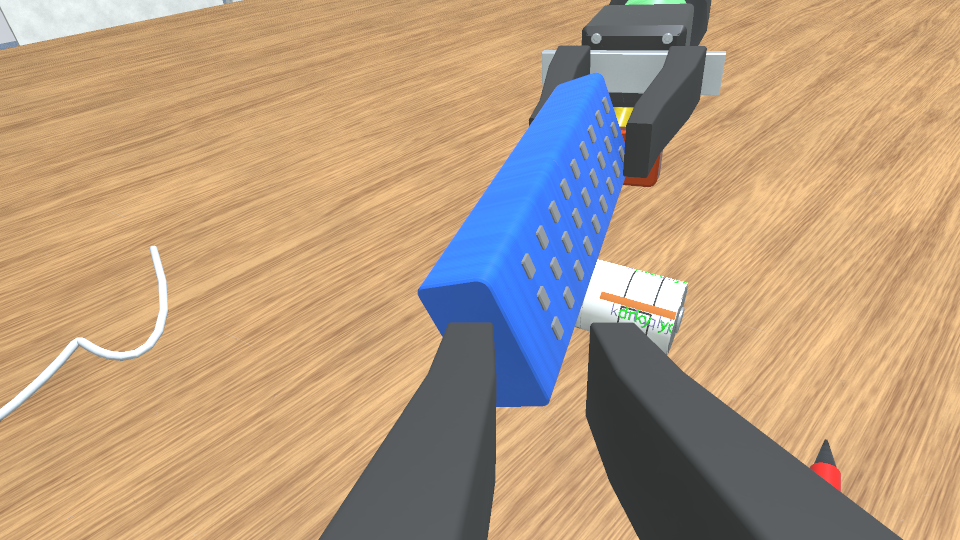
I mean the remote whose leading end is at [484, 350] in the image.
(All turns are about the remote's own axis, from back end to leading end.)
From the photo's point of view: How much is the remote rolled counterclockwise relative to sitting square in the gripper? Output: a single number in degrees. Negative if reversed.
19
